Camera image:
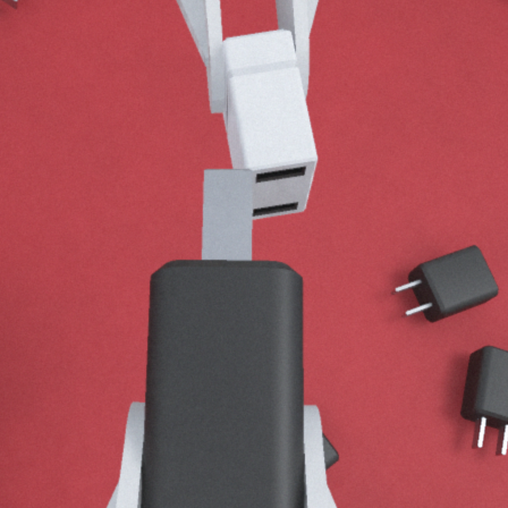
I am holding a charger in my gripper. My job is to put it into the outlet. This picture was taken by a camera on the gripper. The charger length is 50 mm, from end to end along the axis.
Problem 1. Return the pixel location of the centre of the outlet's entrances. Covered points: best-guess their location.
(277, 192)

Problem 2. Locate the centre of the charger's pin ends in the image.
(227, 192)

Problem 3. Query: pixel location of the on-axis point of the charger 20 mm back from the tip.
(225, 330)

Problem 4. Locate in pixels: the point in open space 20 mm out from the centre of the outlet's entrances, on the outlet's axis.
(300, 307)

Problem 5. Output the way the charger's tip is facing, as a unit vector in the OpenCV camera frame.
[0.02, -0.97, 0.22]

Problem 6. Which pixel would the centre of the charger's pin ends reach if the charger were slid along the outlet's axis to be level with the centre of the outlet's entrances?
(218, 142)

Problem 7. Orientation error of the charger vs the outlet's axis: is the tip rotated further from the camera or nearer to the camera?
Further

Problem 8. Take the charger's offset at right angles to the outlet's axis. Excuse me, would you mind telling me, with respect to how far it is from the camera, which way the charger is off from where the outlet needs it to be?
Too near the camera

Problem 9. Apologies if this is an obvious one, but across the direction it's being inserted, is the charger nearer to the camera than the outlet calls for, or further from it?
nearer

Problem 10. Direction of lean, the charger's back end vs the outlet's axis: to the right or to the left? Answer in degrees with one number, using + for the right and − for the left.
-10

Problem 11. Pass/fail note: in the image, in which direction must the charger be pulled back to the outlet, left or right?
Right

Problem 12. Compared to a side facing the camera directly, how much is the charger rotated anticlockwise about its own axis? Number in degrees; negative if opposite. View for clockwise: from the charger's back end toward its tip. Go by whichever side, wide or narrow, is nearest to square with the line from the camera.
0

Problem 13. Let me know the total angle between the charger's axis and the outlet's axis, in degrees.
10 deg
